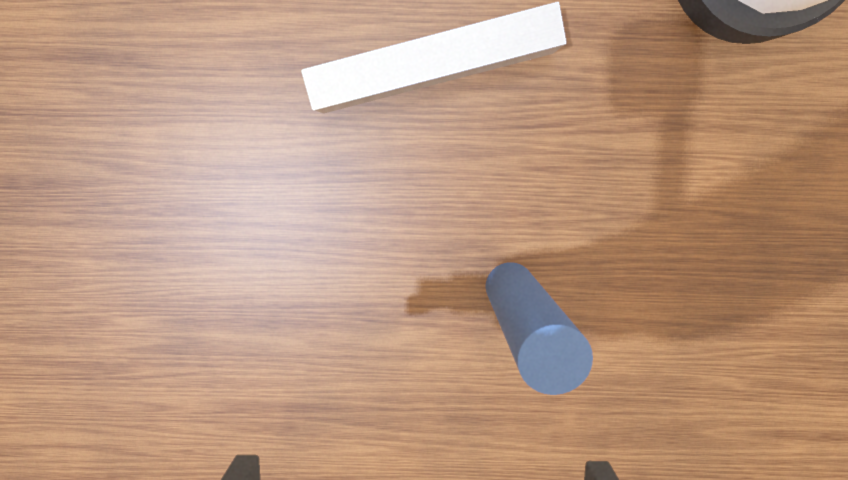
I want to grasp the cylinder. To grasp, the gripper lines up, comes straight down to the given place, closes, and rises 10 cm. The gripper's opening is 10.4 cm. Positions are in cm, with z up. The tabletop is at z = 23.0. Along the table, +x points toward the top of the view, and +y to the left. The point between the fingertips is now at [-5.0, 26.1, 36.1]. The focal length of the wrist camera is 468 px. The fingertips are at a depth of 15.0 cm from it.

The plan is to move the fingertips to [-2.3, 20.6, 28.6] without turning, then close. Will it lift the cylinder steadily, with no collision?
Yes

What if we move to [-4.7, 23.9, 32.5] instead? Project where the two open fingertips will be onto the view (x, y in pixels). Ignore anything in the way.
[348, 400] and [612, 405]

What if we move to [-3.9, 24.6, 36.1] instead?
[307, 436] and [636, 442]

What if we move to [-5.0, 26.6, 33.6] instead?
[271, 425] and [550, 430]
